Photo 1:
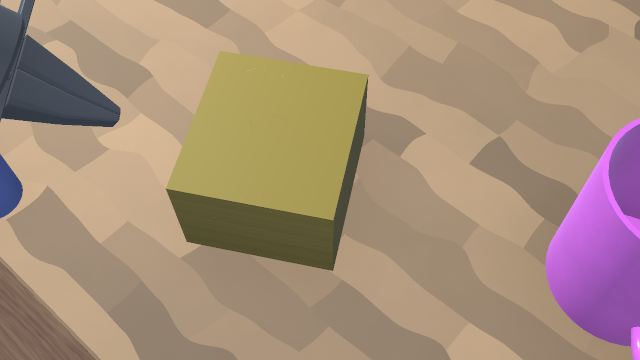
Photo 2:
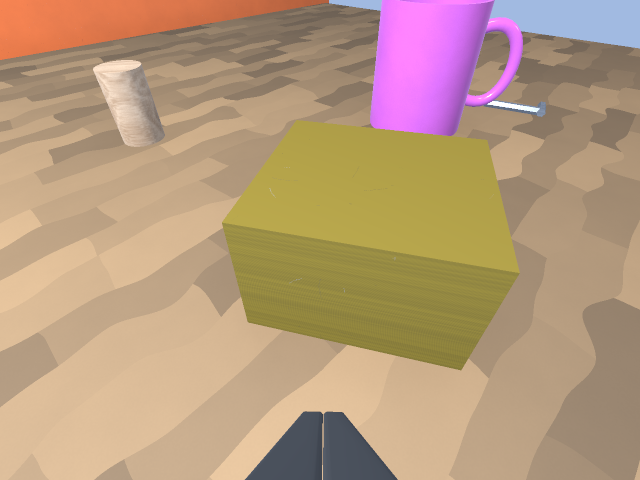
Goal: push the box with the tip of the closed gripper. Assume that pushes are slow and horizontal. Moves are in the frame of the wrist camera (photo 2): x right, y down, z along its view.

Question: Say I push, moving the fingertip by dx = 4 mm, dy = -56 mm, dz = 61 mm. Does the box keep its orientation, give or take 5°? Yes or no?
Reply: No
